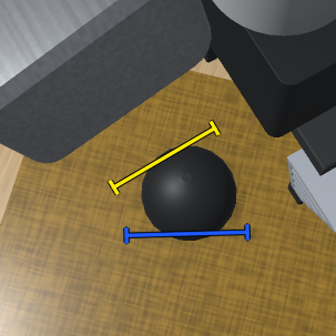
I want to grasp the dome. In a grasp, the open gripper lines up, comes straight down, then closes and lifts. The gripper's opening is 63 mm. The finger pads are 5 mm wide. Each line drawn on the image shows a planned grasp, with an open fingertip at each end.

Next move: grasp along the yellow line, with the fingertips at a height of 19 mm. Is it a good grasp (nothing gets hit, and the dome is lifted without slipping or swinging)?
No.
